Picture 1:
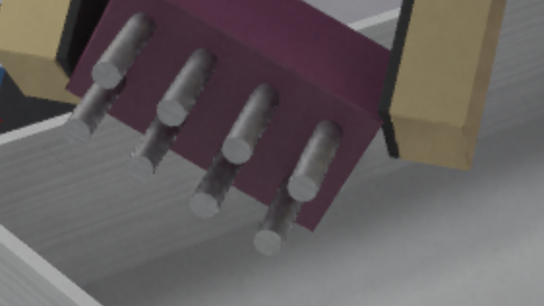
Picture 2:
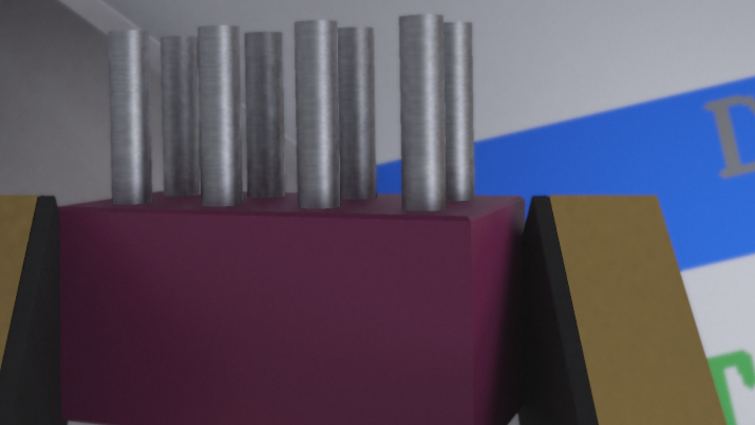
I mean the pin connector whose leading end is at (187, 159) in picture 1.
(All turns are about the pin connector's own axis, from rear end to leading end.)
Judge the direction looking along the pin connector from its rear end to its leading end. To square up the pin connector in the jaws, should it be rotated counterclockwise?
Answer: No

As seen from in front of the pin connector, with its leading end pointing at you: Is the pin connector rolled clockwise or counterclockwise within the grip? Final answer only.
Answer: Clockwise

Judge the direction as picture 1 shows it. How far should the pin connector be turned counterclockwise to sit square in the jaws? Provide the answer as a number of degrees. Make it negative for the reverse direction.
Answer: +24

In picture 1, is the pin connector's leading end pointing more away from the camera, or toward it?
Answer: Toward
